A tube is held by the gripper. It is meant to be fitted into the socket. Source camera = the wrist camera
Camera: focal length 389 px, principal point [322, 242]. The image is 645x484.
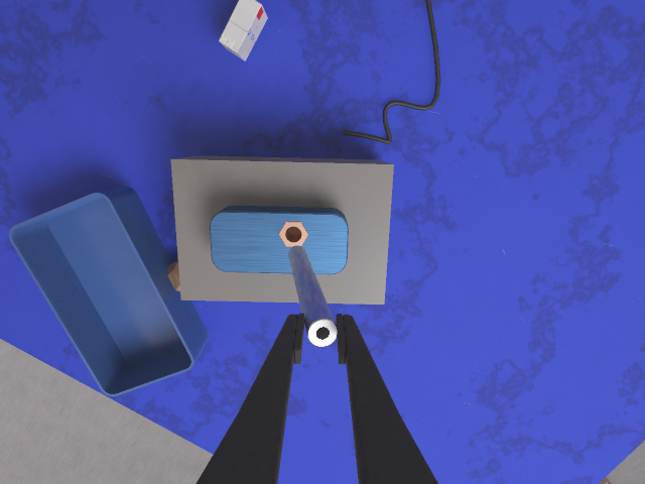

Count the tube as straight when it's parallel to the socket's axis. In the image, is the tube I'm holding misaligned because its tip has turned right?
No
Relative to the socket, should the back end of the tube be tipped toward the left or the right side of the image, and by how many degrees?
Toward the left side, 9 degrees
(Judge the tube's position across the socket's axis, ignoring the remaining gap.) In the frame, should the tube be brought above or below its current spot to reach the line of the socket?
Above
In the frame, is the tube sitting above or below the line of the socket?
Below
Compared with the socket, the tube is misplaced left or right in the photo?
Right
